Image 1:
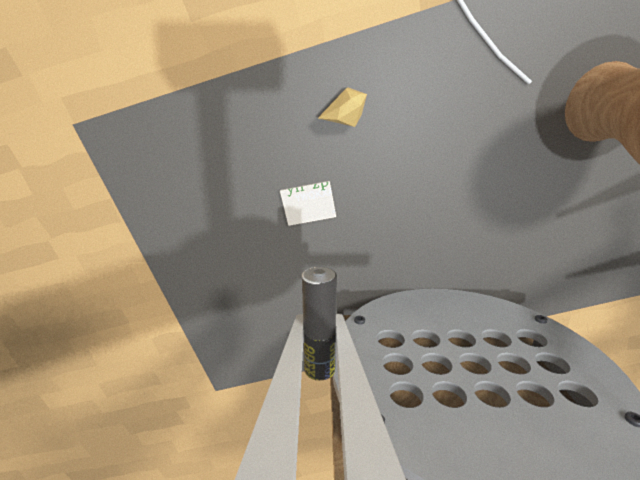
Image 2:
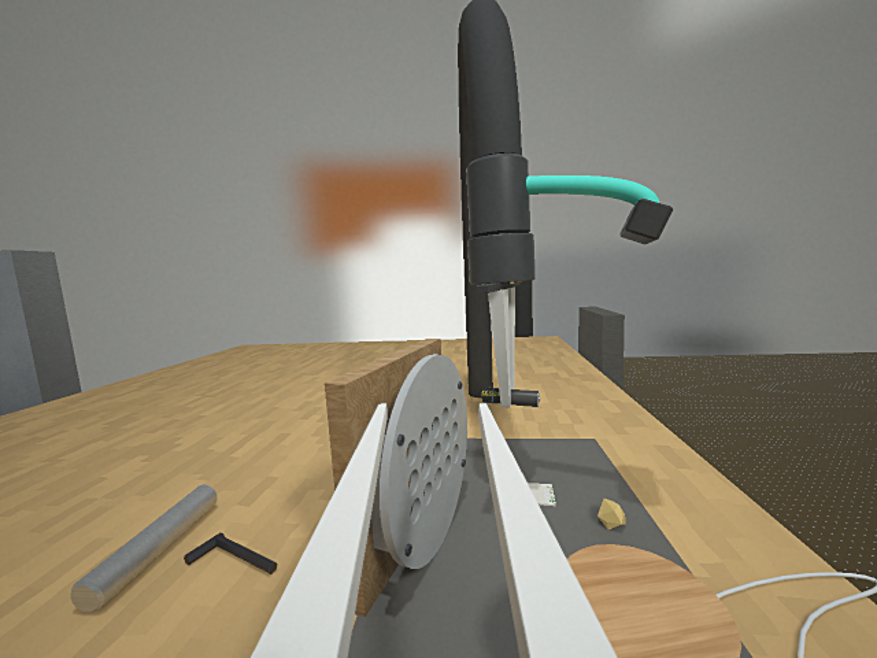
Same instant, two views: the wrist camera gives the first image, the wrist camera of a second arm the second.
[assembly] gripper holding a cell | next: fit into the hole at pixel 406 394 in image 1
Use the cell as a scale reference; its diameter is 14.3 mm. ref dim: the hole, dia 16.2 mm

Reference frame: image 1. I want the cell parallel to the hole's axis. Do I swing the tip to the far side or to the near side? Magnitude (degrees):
0°
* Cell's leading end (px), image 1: (319,369)
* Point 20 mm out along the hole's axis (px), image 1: (410,361)
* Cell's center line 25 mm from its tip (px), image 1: (319,325)
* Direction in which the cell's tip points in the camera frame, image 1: [0.00, 0.92, 0.40]
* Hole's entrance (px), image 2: (453,408)
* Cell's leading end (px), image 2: (483,394)
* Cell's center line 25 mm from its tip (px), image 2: (510,396)
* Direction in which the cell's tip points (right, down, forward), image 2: [-0.92, -0.01, 0.39]
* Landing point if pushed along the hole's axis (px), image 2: (468,393)
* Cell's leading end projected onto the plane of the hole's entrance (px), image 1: (319,394)

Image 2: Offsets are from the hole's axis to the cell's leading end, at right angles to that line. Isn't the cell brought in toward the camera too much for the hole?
No

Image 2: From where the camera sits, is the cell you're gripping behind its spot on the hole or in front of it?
Behind
